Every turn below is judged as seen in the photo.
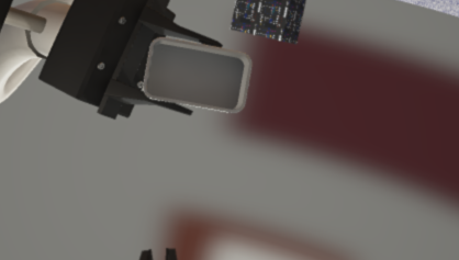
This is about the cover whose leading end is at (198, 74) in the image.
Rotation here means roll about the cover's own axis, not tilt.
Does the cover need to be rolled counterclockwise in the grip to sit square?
no

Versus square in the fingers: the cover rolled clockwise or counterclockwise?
counterclockwise
